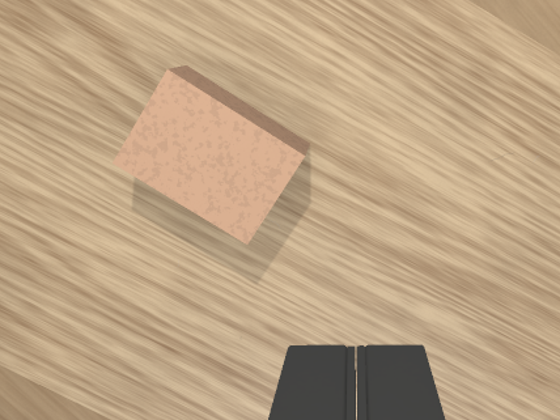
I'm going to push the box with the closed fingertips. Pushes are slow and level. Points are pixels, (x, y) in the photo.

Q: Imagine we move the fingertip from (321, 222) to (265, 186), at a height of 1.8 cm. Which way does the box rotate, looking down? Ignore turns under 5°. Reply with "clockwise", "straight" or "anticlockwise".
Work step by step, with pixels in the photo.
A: In the photo, it goes mostly left.
The center of mass is at (216, 152).
The push's line passes through the center of mass.
Pushing left, through the center of mass, slides it with almost no turn.
Answer: straight
